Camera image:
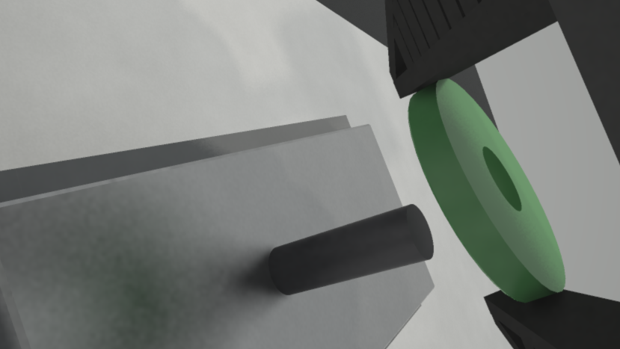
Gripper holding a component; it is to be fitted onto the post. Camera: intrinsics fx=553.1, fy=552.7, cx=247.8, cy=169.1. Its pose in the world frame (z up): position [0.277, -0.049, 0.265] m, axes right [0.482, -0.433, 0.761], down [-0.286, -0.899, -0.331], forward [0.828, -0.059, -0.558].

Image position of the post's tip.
(420, 231)
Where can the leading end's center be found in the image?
(472, 192)
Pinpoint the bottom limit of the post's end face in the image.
(430, 259)
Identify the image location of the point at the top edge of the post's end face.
(410, 203)
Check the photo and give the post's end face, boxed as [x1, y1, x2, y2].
[406, 203, 433, 259]
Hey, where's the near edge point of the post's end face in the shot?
(410, 234)
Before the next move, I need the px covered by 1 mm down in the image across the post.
6.8
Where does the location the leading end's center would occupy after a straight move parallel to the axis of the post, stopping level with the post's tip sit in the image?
(411, 210)
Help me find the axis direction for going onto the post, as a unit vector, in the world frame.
[0.00, 0.00, -1.00]
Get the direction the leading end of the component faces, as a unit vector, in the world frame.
[-0.02, -0.13, -0.99]
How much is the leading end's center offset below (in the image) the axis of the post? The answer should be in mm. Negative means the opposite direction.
-3.2
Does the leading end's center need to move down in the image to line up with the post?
Yes
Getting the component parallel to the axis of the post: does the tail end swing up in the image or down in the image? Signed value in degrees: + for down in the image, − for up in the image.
8
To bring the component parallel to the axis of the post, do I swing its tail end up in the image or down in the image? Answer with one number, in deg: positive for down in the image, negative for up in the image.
8
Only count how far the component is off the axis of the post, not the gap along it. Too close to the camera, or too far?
Too close.
